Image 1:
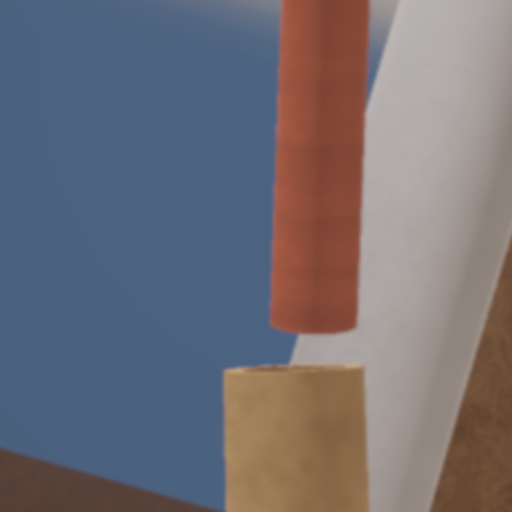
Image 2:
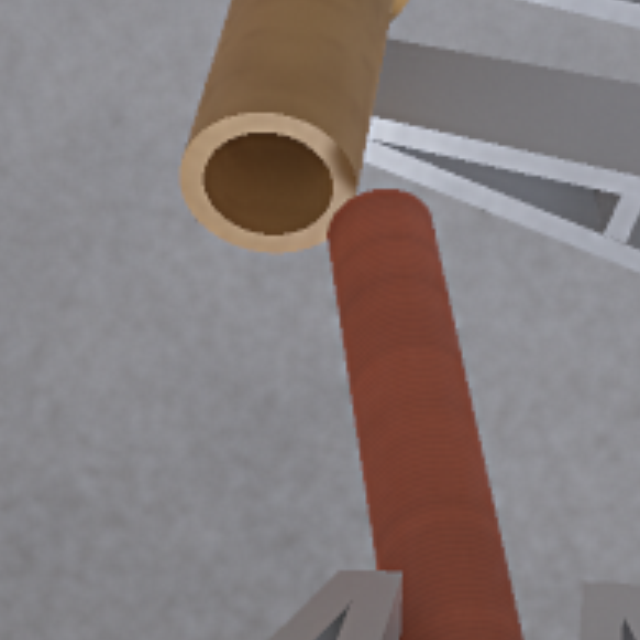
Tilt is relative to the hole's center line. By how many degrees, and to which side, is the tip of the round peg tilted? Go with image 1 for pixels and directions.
4° to the left
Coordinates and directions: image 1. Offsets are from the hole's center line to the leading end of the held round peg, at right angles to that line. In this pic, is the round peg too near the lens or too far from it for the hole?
Too near
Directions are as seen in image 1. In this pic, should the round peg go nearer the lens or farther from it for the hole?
Farther
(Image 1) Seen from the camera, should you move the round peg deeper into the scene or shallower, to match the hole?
Deeper
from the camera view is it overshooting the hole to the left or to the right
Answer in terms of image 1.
to the right
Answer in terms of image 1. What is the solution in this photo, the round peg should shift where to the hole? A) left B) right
A
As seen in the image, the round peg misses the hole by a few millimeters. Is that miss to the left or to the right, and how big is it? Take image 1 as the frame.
To the right, 1.9 mm
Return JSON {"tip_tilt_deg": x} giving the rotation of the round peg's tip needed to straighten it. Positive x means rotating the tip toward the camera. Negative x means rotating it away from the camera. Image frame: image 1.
{"tip_tilt_deg": 13}
